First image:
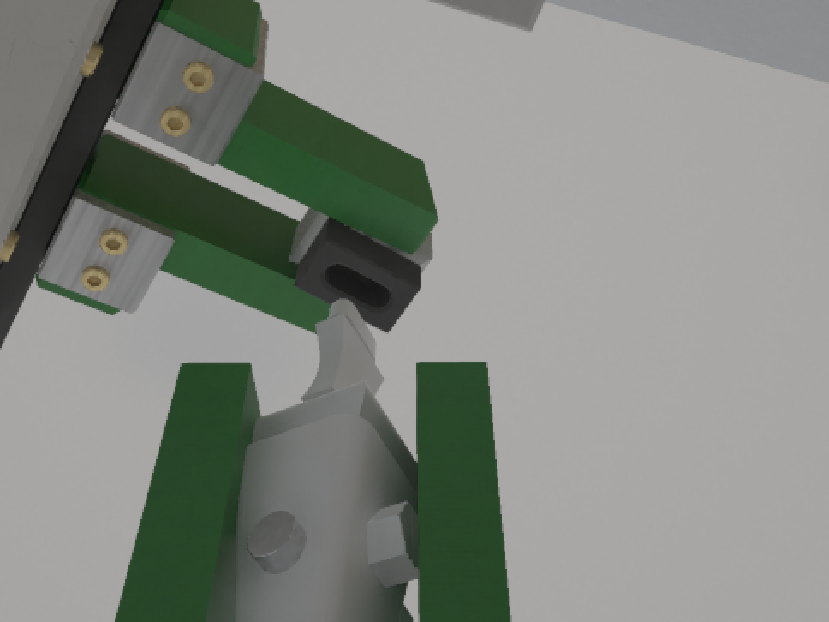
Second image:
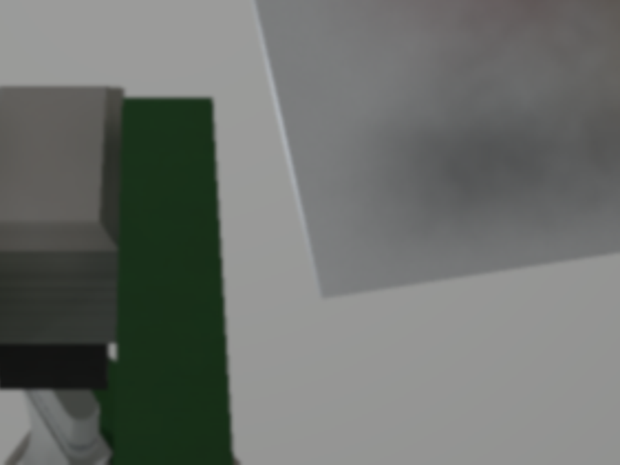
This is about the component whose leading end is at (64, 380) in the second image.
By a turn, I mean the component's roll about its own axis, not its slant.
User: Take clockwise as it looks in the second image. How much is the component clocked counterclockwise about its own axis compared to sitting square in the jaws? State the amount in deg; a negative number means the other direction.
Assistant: -25
